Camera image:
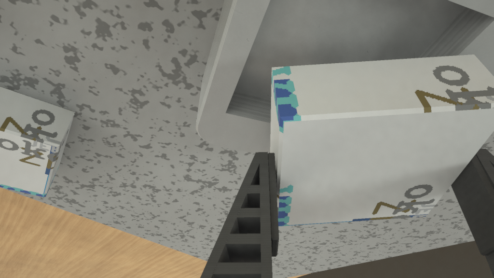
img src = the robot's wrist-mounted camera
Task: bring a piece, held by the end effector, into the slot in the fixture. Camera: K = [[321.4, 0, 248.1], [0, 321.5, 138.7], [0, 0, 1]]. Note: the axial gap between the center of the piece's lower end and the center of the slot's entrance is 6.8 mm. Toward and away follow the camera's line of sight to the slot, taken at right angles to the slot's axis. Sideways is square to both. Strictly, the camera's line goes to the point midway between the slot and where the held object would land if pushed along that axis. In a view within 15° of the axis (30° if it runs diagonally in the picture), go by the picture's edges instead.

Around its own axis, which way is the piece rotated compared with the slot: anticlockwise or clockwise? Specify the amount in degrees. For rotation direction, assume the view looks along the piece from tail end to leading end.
anticlockwise, 20°

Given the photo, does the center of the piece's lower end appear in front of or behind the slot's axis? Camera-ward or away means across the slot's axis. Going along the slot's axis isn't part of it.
behind

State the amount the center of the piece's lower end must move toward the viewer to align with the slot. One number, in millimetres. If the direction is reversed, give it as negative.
19.8

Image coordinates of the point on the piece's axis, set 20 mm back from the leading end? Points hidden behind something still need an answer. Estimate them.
[369, 176]

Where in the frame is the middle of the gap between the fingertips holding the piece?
[363, 163]

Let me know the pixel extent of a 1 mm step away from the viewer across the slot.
2.4

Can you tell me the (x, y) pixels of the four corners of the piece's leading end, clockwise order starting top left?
[274, 67], [467, 55], [404, 169], [271, 178]

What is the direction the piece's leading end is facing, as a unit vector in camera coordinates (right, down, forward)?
[-0.05, -0.75, 0.66]

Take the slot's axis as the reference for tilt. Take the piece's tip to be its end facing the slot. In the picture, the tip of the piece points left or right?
left

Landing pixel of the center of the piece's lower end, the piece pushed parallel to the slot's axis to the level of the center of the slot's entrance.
[348, 113]

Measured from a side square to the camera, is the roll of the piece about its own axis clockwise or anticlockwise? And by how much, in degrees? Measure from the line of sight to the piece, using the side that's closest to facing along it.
clockwise, 24°

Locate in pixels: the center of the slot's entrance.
[340, 72]

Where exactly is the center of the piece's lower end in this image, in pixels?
[351, 128]

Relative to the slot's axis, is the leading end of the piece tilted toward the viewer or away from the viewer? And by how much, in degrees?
away, 2°

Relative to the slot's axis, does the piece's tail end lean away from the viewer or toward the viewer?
toward
